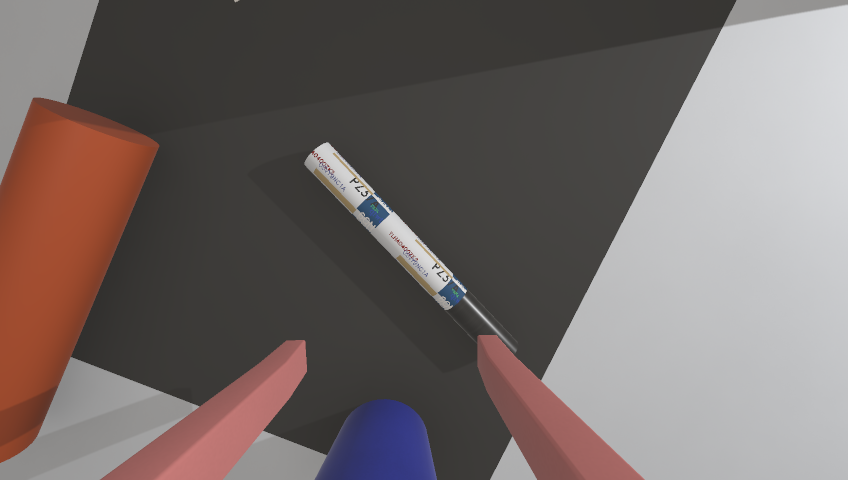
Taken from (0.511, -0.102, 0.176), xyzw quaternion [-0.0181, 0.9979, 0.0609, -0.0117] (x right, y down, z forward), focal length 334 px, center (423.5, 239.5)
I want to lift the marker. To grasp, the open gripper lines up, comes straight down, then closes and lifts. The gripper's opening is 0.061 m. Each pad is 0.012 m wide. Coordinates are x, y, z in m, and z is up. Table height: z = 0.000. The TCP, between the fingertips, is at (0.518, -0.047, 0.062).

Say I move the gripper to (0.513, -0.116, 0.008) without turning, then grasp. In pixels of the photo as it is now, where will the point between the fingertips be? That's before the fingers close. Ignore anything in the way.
(413, 171)

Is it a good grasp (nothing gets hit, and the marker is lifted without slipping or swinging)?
No

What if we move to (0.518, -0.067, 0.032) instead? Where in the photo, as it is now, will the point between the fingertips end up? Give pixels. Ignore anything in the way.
(398, 278)

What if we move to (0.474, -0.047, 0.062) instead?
(513, 356)
